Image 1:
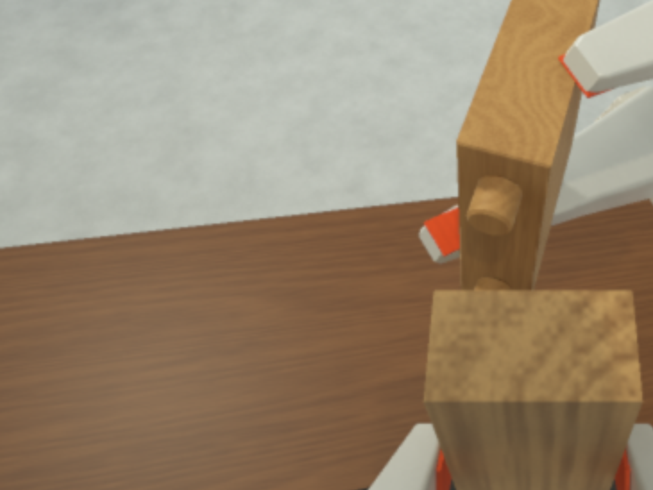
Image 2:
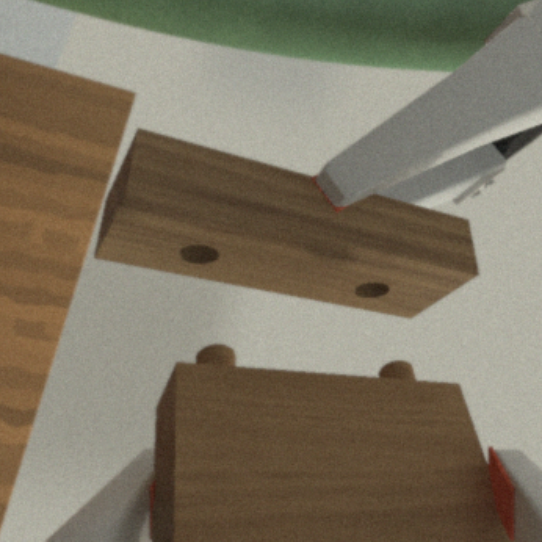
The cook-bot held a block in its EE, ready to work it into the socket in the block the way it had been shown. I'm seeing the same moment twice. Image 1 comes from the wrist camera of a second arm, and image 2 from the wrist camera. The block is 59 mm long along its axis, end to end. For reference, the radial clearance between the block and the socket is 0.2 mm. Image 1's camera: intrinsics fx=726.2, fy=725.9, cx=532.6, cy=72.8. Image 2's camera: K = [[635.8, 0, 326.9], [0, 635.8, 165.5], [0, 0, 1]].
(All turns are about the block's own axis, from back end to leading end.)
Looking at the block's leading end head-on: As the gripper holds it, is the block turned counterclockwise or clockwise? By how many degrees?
Counterclockwise, 23°
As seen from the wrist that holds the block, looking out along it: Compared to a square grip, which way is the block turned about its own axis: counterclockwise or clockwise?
Clockwise
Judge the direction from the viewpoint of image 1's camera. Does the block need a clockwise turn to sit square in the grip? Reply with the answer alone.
Yes
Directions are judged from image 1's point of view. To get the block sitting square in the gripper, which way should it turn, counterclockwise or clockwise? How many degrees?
Clockwise, 23°
